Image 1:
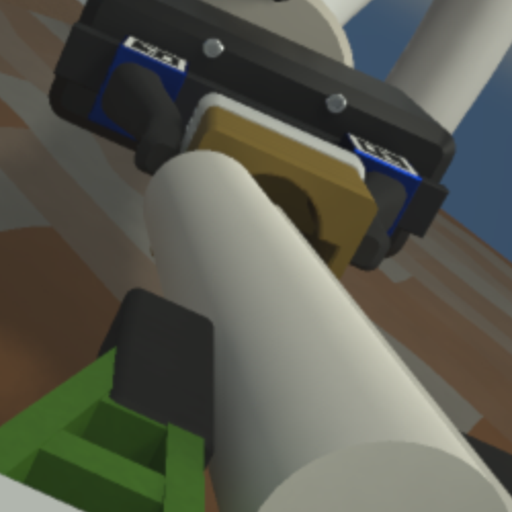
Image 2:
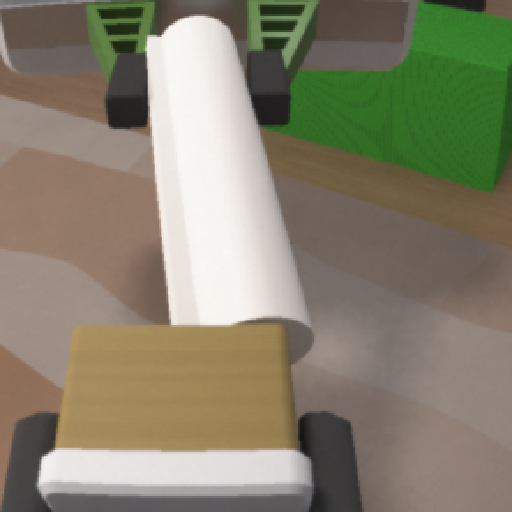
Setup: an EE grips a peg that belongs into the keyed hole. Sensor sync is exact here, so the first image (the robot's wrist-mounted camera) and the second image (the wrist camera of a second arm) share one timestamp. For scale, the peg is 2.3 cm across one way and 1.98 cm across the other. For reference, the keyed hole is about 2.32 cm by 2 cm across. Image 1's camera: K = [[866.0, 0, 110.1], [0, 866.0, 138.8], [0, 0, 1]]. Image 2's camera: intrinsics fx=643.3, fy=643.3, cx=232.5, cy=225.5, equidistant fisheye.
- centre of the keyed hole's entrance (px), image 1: (261, 230)
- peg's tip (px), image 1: (200, 207)
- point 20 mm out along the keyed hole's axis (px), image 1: (268, 274)
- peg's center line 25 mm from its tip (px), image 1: (225, 257)
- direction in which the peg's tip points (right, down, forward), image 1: [-0.04, -0.21, 0.98]
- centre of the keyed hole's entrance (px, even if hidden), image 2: (184, 372)
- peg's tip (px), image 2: (255, 349)
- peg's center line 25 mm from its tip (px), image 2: (233, 234)
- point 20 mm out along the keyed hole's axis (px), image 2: (187, 280)
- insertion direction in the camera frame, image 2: [0.02, 0.70, -0.72]
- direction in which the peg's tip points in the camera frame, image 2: [0.15, 0.75, -0.64]
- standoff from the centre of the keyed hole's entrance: 4.0 mm
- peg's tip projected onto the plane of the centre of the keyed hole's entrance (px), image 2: (256, 369)
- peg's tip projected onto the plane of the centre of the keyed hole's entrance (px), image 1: (201, 199)

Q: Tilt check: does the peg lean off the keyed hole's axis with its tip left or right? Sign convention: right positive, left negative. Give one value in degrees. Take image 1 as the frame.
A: -9.0

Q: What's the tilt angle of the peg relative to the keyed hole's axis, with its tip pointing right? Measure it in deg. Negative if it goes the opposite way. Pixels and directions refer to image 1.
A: -9.0

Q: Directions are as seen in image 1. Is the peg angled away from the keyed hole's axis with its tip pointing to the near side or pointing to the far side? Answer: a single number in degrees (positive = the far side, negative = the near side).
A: 0.9

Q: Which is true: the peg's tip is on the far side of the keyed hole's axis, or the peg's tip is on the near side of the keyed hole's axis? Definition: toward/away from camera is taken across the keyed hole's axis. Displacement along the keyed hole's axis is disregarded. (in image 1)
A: near side

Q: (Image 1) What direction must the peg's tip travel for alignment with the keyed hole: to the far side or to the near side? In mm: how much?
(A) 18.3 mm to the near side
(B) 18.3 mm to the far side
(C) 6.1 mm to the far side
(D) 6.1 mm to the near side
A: C

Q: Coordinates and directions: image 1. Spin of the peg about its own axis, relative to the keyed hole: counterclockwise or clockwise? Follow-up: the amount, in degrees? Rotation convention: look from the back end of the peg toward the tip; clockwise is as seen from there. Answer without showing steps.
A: 12.4° counterclockwise
